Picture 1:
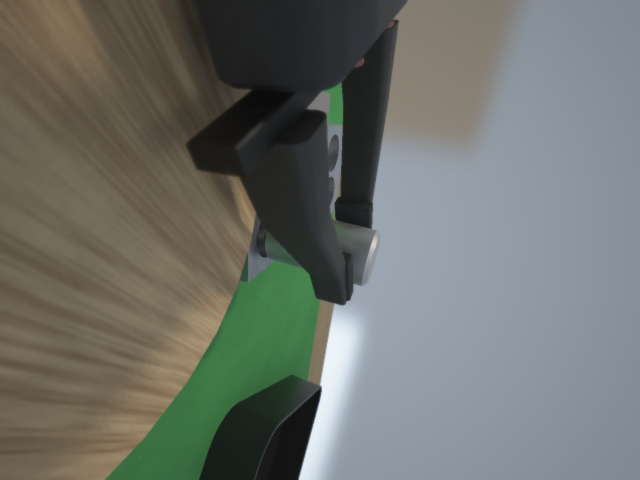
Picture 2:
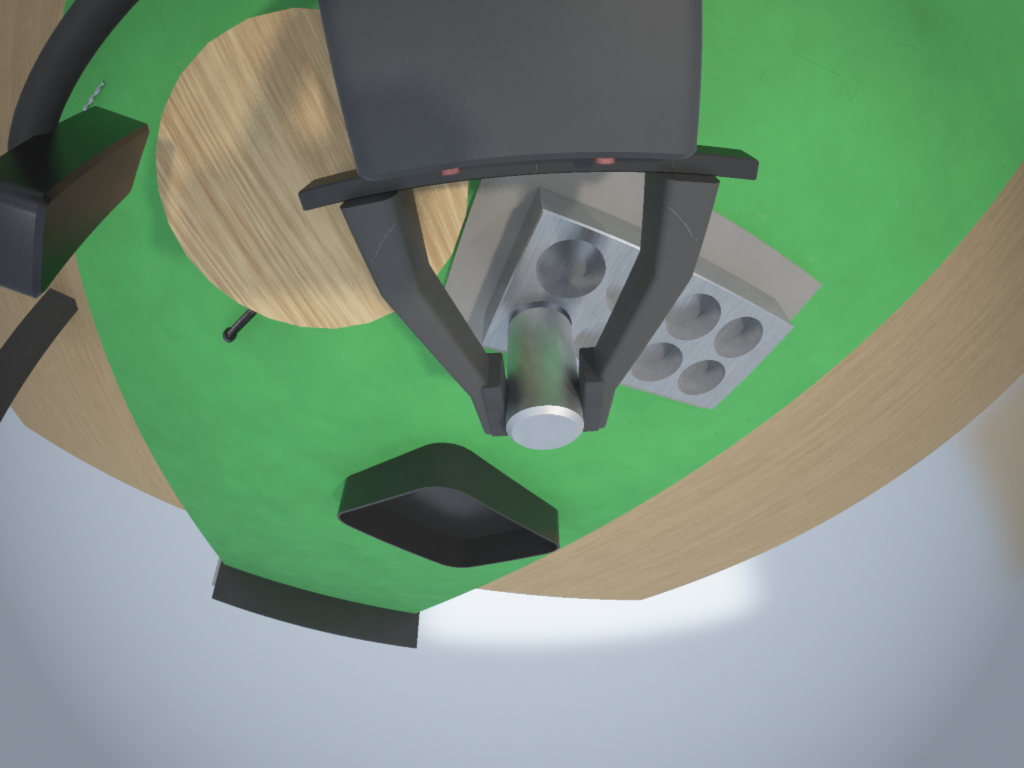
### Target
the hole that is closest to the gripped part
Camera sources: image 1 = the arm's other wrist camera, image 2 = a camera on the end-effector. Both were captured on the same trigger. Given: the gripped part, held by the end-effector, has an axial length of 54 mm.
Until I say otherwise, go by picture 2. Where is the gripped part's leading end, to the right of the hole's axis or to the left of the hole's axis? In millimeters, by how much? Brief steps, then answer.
Leading end at [539, 328], hole at [540, 326]
Gap along the axis ≈ 2.8 mm
Pushed straight in, it lands at [539, 324]
Its miss has a component of 0.9 px to the left
Scale that way ≈ 2.23 px/mm
Offset = 0.9 / 2.23 = 0.4 mm
Final answer: Left, 0.4 mm
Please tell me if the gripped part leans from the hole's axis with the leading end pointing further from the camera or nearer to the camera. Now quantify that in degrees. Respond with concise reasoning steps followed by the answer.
If it were straight, the gripped part would be seen about 41° from end-on
It's seen about 43° from end-on
Its tail end leans 43 - 41 = 2° further from the camera, so its leading end points nearer to the camera
Final answer: Nearer, 2 degrees
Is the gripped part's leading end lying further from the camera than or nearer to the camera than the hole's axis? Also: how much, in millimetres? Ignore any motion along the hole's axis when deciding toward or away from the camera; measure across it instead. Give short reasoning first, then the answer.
Picture 2: leading end at [539, 328], hole at [540, 326]
Picture 1: leading end at [274, 232], hole at [270, 232]
Let g be the gap along the axis, d the offset away from picture 2's camera, and s the offset to the right in picture 2
s ≈ -0.4 mm
In picture 2 it looks 1.0 mm out along the axis: 0.65 g + 0.76 d = 1.0
In picture 1 it looks 2.0 mm out along the axis: 0.9 g + 0.34 d + 0.27 s = 2.0
Solving: g = 2.7 mm, d = -1.0 mm
Final answer: Nearer, 1.0 mm
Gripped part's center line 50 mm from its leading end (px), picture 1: [366, 257]
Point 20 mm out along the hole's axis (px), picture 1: [304, 240]
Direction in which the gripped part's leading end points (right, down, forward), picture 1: [-0.93, -0.25, 0.25]
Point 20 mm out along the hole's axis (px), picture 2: [542, 357]
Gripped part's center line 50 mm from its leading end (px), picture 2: [544, 424]
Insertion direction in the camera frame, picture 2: [0.01, -0.75, 0.66]
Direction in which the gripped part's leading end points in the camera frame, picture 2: [0.00, -0.78, 0.63]
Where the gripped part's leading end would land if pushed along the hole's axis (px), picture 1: [270, 231]
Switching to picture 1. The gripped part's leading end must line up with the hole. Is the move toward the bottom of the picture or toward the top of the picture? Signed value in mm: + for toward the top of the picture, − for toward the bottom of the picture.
-0.3
